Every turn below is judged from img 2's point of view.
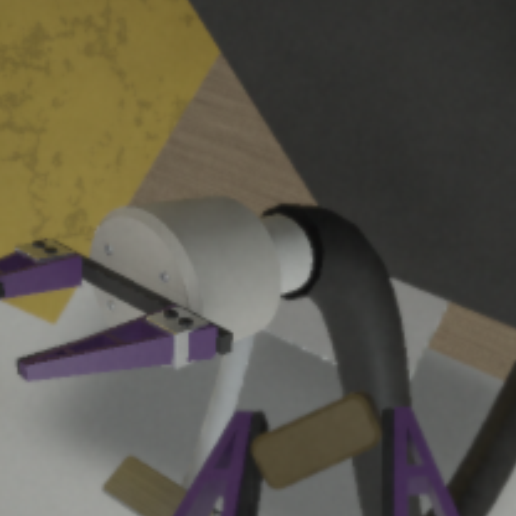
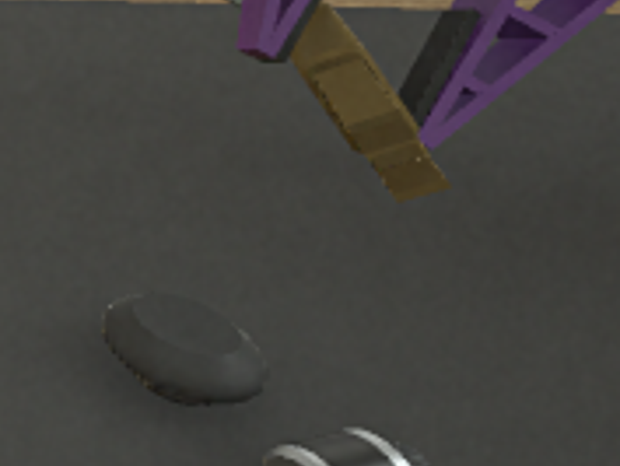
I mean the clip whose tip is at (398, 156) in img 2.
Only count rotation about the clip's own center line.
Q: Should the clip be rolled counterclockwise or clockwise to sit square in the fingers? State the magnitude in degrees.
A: 24° counterclockwise
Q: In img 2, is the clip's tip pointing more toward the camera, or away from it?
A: toward
